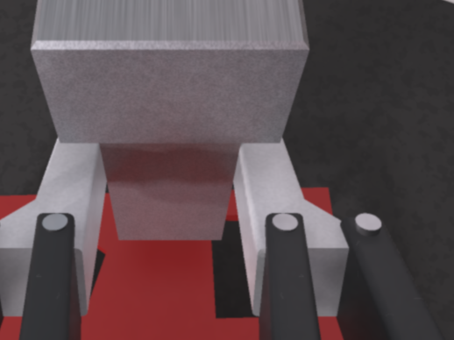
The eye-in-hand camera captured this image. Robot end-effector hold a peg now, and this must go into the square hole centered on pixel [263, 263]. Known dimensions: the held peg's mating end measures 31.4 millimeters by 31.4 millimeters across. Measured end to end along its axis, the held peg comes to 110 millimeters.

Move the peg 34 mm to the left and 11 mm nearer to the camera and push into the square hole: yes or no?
No. That move goes the wrong way. Swing the peg's top 2° nearer to the camera, pivoting on its tip. Move the peg 34 mm to the right and 11 mm nearer to the camera. Then slide it straight in.
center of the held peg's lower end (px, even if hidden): (170, 193)
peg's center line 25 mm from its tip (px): (170, 159)
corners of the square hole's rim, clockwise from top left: (209, 215), (308, 213), (322, 315), (215, 318)
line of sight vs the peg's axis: 23°
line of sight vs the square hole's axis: 17°
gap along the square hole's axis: 20 mm
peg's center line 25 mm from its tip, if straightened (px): (168, 162)
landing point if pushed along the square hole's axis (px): (170, 215)
